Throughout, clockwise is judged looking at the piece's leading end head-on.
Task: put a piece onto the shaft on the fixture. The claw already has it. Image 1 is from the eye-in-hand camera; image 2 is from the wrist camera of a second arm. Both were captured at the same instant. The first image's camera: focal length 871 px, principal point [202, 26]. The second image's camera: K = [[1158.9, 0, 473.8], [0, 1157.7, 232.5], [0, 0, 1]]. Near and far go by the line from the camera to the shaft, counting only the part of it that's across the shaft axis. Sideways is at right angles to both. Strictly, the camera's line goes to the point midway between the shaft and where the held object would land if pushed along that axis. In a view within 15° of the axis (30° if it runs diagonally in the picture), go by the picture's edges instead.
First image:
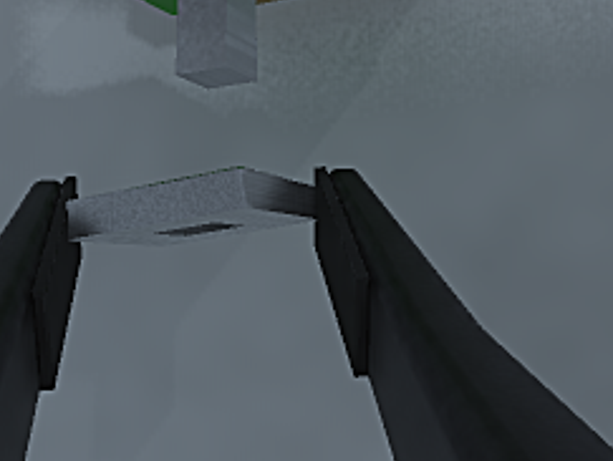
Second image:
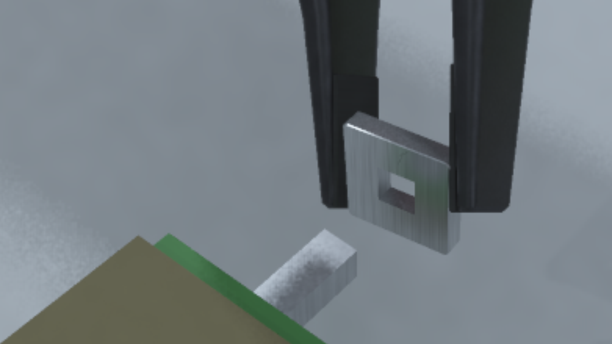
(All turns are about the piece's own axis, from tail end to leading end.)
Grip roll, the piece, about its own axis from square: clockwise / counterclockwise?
Clockwise
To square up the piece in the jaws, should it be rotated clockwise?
No
